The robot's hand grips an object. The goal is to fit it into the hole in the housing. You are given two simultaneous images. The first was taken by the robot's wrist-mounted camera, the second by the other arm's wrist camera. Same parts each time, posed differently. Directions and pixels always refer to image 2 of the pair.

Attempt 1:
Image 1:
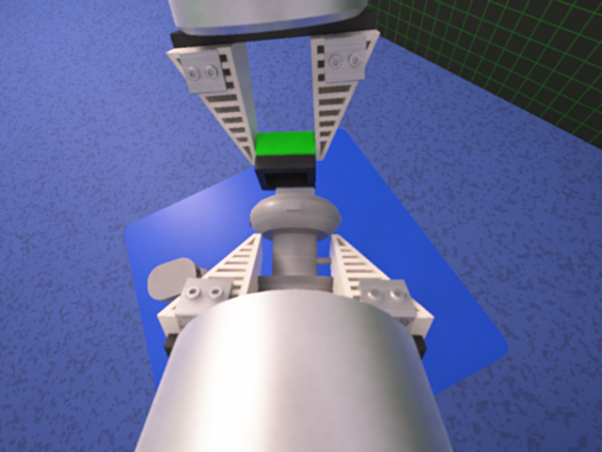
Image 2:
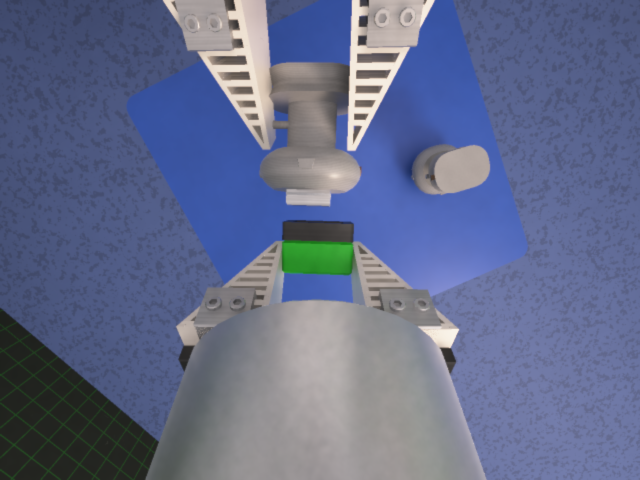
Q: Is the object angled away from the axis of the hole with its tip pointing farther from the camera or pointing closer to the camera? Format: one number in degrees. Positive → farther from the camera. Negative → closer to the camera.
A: -1.8
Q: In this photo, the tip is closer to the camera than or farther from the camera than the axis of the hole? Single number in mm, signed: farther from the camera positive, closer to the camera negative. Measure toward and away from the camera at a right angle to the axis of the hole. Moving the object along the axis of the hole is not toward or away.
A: 0.8
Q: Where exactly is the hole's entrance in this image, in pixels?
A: [318, 221]
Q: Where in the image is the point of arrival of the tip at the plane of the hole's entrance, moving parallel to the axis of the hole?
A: [308, 221]
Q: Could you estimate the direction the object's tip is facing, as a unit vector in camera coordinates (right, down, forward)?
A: [-0.04, 1.00, 0.08]

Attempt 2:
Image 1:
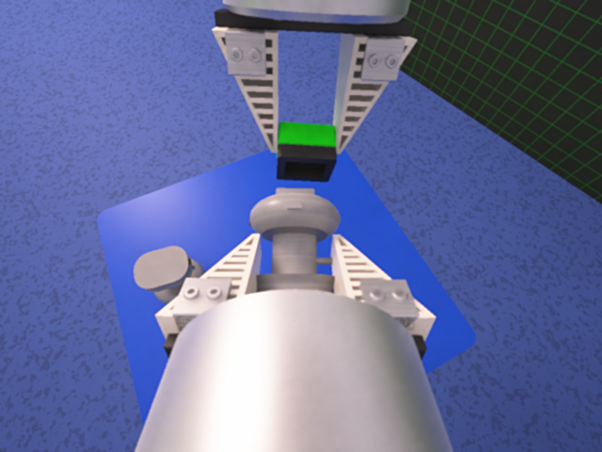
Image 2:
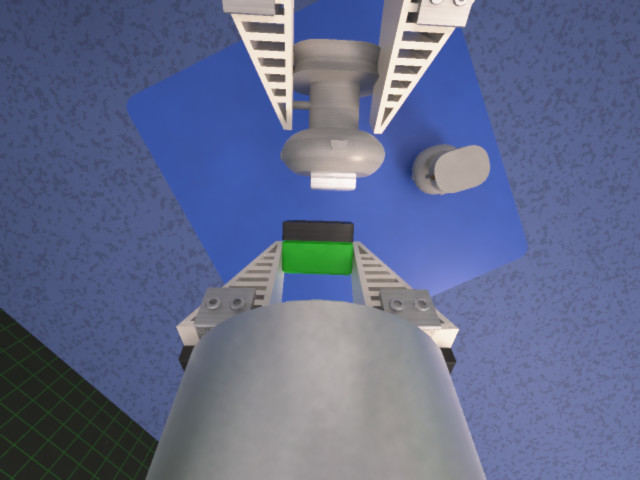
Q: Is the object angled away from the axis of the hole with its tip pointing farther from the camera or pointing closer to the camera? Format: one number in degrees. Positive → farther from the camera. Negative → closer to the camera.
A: 0.0
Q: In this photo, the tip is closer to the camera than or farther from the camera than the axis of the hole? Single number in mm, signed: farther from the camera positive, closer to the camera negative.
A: -0.7
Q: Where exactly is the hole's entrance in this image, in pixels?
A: [318, 221]
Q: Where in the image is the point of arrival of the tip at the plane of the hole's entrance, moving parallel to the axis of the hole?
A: [330, 222]
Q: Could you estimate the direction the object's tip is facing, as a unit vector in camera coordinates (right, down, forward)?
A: [-0.03, 0.99, 0.11]

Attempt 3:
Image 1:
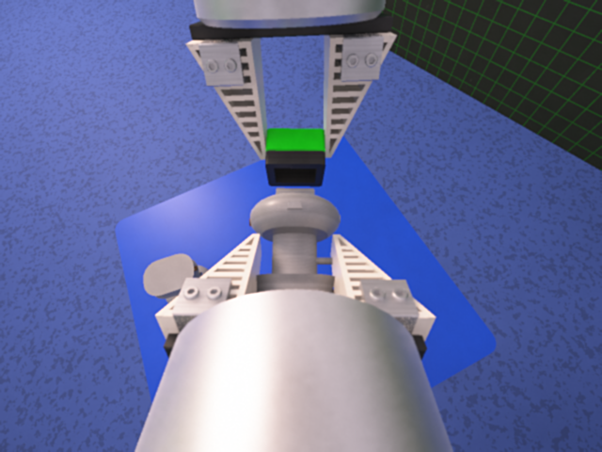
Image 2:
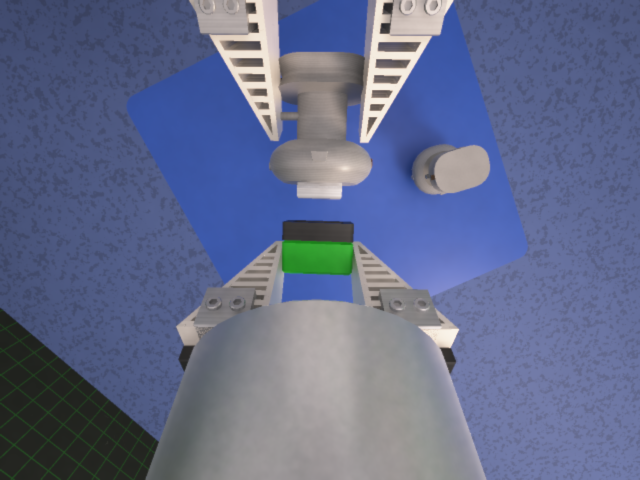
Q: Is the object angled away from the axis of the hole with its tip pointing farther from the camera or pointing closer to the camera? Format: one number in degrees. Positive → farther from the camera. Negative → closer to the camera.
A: 0.0
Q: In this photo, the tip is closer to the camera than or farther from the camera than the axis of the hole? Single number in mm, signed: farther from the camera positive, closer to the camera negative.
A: 0.0
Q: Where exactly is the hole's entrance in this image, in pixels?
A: [318, 221]
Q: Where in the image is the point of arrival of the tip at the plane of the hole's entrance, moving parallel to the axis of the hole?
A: [318, 221]
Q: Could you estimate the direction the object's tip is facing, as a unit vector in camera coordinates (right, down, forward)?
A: [-0.03, 0.99, 0.11]

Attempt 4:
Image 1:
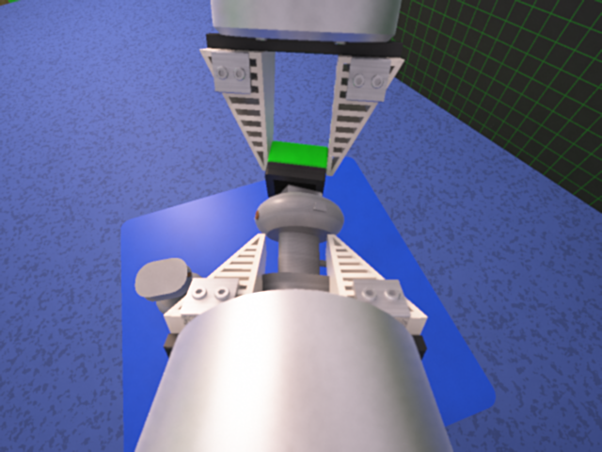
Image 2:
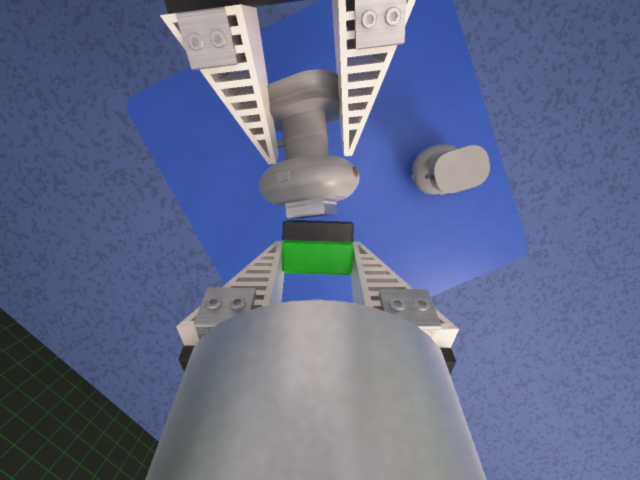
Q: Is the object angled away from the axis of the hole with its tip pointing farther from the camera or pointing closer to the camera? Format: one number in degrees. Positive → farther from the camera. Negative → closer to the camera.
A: -5.2
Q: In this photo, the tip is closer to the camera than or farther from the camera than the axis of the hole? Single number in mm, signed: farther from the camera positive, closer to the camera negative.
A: -1.1
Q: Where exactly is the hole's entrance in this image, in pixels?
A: [318, 221]
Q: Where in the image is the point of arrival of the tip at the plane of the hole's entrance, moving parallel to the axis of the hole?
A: [312, 221]
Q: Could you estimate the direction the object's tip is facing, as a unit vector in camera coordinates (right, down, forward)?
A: [0.10, 1.00, 0.02]

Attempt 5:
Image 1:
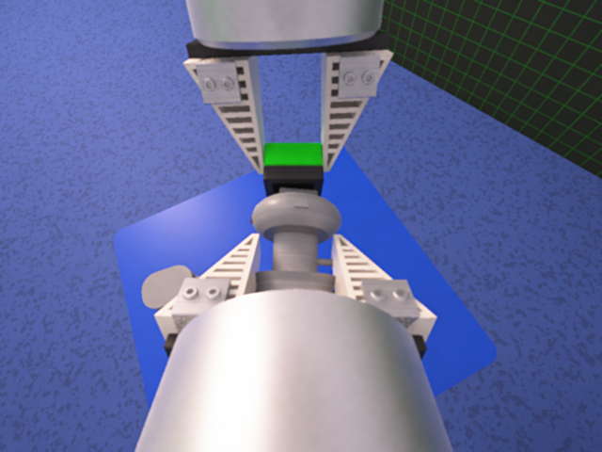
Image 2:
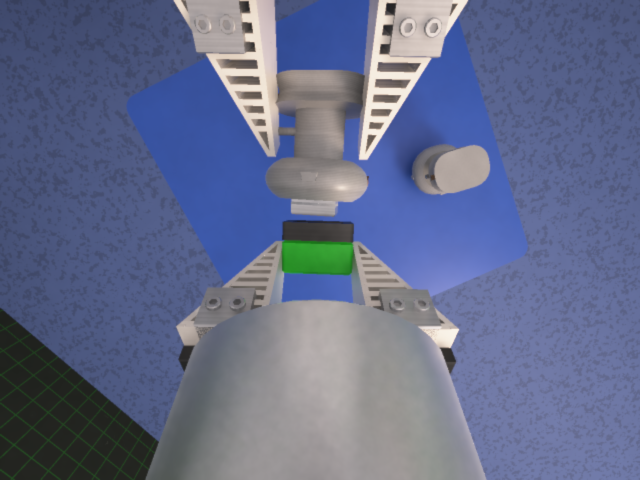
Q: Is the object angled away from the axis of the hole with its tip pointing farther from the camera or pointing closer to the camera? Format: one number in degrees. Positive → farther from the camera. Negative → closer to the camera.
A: 2.5
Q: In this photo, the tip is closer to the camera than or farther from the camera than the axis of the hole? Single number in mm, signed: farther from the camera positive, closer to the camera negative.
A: -0.7
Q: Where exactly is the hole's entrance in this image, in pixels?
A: [318, 221]
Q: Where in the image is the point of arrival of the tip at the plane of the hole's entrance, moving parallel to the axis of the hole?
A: [314, 221]
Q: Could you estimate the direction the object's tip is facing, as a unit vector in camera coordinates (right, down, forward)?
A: [-0.06, 0.99, 0.16]
